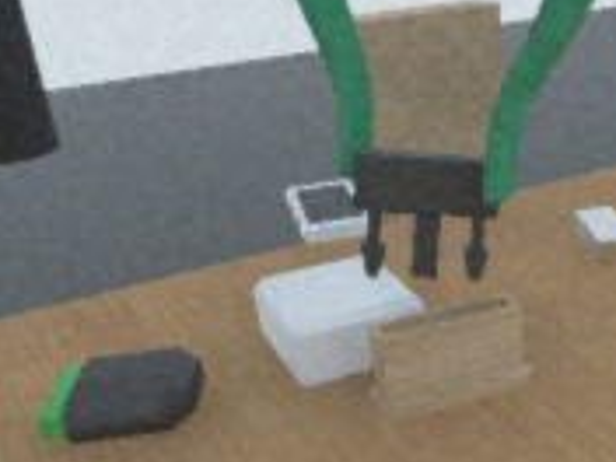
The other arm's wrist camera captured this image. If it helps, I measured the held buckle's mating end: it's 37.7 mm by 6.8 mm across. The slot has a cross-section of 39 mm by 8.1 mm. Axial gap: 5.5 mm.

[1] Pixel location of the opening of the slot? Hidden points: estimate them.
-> (444, 315)
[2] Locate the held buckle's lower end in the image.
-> (423, 275)
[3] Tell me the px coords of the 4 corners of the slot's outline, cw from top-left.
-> (374, 326), (501, 295), (512, 305), (383, 336)
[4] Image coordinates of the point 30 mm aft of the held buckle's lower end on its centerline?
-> (429, 177)
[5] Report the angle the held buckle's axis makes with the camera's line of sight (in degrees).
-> 72°
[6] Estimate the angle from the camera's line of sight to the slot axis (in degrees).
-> 66°
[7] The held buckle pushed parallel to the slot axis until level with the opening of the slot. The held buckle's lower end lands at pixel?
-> (425, 292)
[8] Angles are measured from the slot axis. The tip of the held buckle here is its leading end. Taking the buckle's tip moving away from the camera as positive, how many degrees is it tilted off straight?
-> -3°
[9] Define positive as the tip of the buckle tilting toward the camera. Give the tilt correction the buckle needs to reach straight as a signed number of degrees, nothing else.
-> -3
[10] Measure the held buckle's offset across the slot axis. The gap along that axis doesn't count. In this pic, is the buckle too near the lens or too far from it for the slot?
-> Too far
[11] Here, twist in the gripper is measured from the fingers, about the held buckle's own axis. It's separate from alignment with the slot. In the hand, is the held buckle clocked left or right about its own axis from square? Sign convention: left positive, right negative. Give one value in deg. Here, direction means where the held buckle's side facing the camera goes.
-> -28
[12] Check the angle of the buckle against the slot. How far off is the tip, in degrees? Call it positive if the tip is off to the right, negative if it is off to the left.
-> -10°
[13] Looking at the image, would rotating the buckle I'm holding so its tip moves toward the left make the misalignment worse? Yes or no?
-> Yes
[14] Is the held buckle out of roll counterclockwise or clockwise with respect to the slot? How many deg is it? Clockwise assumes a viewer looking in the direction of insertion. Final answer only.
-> clockwise, 15°
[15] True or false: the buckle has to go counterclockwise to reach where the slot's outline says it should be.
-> True.
